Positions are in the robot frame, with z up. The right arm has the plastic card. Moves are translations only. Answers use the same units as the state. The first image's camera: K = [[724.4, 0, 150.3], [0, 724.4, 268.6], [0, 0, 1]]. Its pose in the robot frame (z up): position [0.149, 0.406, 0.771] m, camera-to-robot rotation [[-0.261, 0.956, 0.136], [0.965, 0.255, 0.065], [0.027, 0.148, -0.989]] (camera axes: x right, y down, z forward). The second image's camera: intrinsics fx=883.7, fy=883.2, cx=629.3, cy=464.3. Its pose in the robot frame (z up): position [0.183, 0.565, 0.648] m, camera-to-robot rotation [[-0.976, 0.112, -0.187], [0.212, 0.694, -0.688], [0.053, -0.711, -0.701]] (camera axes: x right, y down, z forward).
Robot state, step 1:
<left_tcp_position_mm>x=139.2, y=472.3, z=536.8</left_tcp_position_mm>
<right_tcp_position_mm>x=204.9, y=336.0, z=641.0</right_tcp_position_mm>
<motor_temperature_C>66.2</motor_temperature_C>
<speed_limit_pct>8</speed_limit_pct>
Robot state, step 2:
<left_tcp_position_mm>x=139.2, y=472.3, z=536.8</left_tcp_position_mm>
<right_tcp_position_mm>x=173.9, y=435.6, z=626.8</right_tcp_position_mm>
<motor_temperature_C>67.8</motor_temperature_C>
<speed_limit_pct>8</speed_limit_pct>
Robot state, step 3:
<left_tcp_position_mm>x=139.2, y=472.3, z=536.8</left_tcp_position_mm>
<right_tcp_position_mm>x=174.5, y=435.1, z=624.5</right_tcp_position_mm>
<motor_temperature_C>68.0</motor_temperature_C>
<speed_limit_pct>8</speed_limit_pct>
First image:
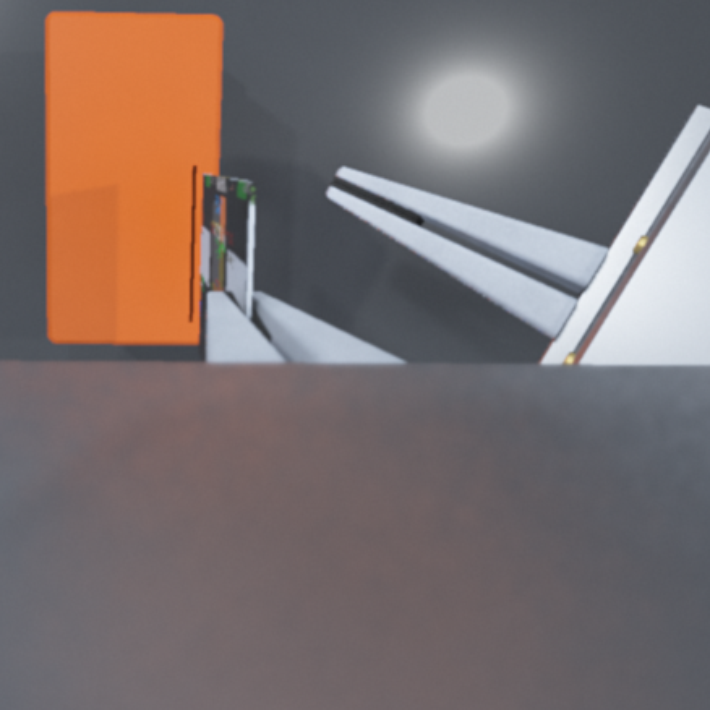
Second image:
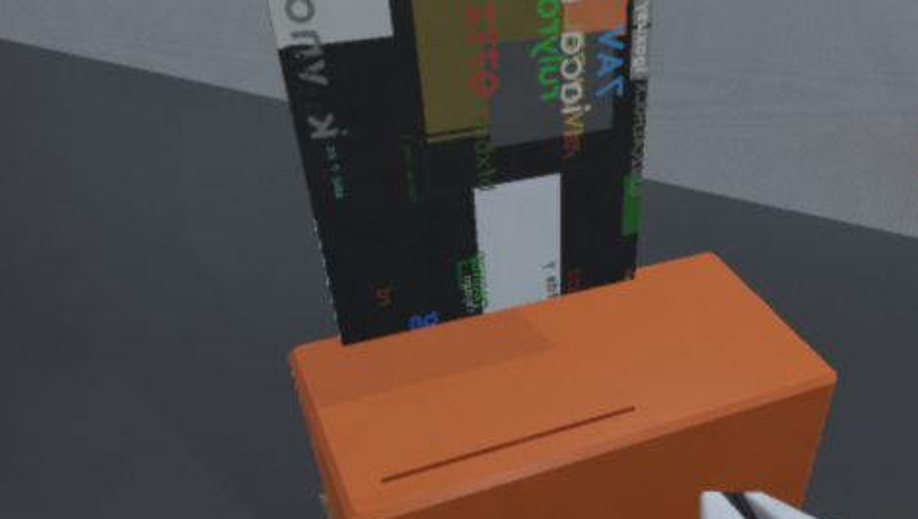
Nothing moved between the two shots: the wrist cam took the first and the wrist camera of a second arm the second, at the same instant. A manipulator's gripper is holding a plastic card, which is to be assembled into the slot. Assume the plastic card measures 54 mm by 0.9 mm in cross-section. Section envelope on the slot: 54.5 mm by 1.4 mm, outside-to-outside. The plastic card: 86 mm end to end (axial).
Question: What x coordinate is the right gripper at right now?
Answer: 174.5
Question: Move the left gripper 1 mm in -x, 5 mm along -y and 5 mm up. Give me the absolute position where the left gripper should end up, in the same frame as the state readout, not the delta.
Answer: x=138.2, y=467.3, z=541.8
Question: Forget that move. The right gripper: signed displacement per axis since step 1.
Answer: x=-30.4, y=99.1, z=-16.5
